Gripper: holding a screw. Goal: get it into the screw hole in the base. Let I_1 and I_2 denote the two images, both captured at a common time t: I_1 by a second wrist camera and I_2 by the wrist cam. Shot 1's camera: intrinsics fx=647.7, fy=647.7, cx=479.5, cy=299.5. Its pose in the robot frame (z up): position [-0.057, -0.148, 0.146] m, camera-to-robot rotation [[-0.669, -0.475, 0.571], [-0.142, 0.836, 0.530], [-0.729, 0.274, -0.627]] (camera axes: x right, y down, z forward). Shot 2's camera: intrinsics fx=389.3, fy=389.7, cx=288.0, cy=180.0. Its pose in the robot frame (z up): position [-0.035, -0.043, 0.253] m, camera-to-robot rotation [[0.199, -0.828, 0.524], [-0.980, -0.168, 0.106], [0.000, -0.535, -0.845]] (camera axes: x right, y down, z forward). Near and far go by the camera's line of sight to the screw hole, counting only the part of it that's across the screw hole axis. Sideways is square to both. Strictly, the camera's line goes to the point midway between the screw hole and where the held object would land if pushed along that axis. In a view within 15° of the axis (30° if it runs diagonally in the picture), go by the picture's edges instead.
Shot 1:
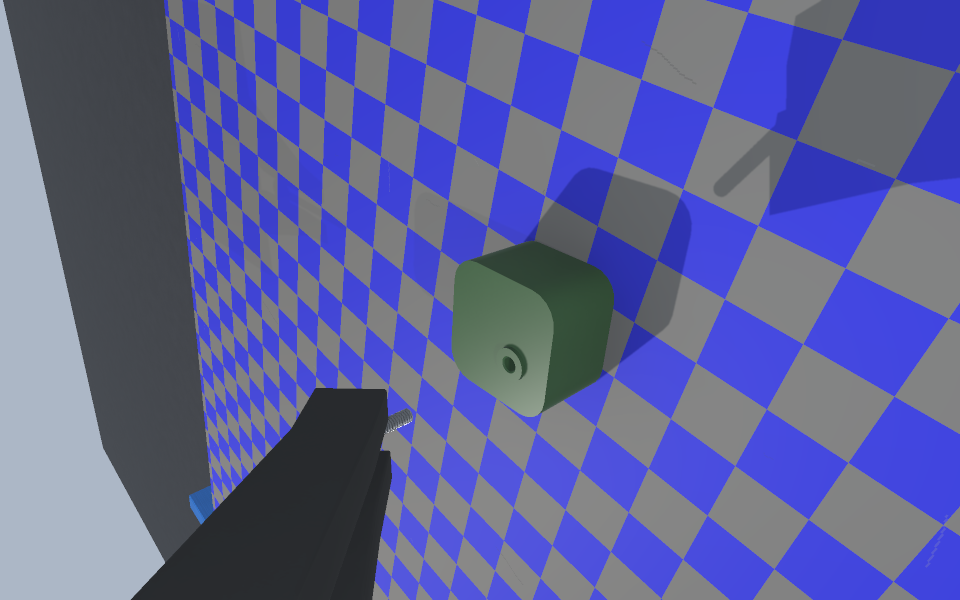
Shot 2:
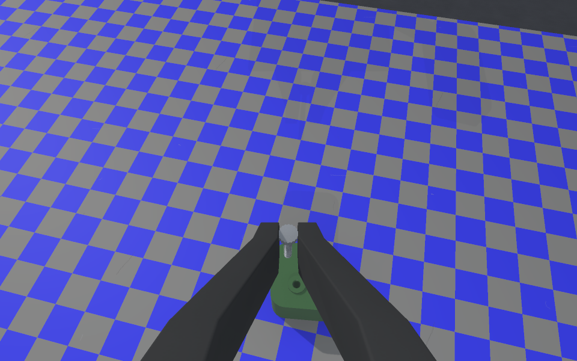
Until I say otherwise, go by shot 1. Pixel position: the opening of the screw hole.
x=508, y=364
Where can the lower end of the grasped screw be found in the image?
x=408, y=414
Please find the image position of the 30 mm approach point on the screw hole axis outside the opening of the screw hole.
x=427, y=403
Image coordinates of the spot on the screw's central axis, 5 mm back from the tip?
x=393, y=422
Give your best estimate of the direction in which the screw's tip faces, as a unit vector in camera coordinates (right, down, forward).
[0.73, -0.27, 0.63]
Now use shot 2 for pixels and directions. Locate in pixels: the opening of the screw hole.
x=296, y=284
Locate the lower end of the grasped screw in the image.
x=287, y=254
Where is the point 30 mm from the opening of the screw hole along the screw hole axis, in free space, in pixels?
x=297, y=266
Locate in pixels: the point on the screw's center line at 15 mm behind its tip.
x=288, y=243
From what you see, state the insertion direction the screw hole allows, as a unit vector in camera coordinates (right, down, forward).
[0.00, 0.53, 0.85]
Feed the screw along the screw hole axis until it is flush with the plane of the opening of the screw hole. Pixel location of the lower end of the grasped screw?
x=287, y=275
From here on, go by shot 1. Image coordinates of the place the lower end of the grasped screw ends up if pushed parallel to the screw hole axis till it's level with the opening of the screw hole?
x=495, y=373
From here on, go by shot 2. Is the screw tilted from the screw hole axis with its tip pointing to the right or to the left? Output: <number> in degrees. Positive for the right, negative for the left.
0
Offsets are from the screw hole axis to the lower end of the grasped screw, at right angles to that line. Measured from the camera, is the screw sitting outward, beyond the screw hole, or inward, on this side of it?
Outward
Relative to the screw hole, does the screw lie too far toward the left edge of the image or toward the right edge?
It lies too far toward the left edge.
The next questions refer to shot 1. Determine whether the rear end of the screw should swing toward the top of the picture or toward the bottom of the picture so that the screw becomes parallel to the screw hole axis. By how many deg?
0°
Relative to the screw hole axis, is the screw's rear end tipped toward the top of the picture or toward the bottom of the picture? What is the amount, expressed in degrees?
0°
